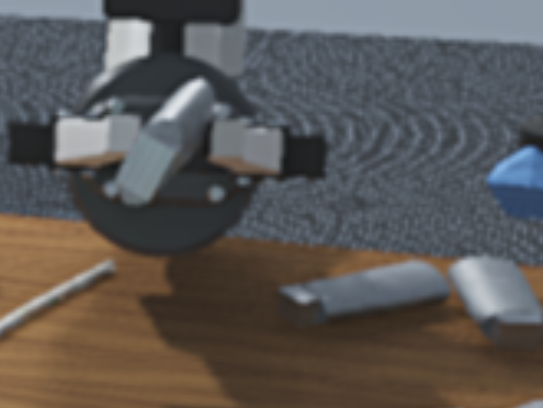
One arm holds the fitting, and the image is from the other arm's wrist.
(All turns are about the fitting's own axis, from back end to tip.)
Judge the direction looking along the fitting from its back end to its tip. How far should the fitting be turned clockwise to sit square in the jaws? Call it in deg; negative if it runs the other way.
26
